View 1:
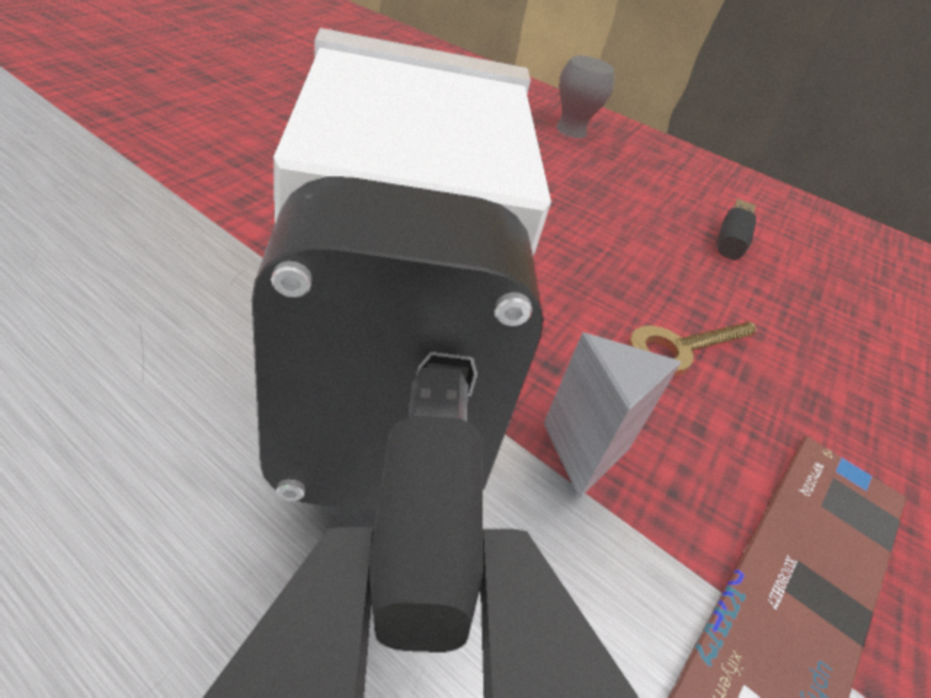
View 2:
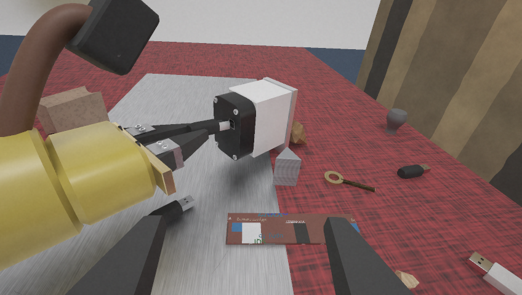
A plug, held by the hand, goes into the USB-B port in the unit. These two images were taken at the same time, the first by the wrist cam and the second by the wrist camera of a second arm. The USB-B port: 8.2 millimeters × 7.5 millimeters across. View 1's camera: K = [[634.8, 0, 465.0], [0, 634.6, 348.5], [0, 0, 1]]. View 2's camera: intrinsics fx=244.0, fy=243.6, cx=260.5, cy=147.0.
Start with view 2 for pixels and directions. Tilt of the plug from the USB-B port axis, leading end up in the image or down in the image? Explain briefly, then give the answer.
Leading end at [227, 123]
30 mm back along its center line: [197, 129]
If it were straight, that would be at [198, 133]
The difference has a component of 4.3 px up in the image
At about 1.23 px/mm, that's 4.3 / 1.23 = 3.5 mm
Its rear end leans asin(3.5 / 30) = 7° that way, so its leading end points down in the image
Answer: down

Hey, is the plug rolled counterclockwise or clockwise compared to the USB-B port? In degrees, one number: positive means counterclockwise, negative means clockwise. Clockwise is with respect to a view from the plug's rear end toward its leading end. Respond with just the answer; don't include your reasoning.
8

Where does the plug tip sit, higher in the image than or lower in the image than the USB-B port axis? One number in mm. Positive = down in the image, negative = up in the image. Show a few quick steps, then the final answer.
Leading end at [227, 123], USB-B port at [231, 123]
Gap along the axis ≈ 3.4 mm
Pushed straight in, it lands at [230, 122]
Its miss has a component of 1.4 px up in the image
Scale that way ≈ 1.12 px/mm
Offset = 1.4 / 1.12 = 1.2 mm
Answer: -1.2
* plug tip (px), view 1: [440, 386]
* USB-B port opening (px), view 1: [446, 374]
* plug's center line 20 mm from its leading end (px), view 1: [431, 494]
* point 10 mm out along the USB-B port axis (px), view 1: [446, 425]
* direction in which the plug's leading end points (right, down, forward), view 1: [0.02, -0.60, 0.80]
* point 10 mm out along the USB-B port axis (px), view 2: [222, 126]
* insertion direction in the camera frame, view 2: [0.72, -0.34, 0.60]
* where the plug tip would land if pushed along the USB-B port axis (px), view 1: [440, 370]
